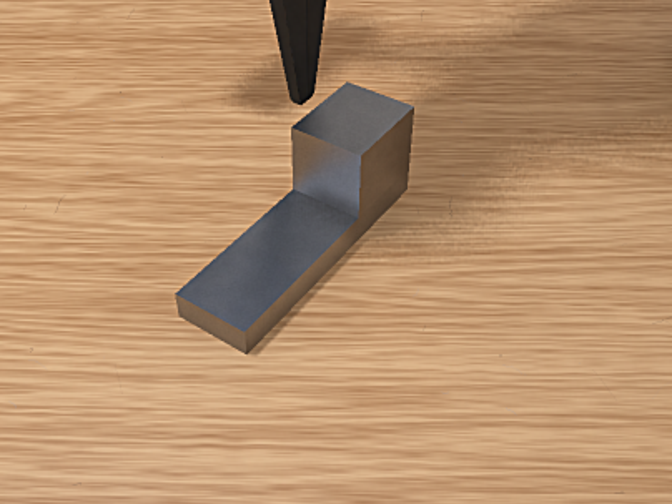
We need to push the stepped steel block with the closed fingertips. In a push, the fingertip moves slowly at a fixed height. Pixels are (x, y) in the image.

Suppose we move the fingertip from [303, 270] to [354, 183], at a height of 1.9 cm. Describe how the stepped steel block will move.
It slides, and turns counterclockwise by about 10° (seen from above).
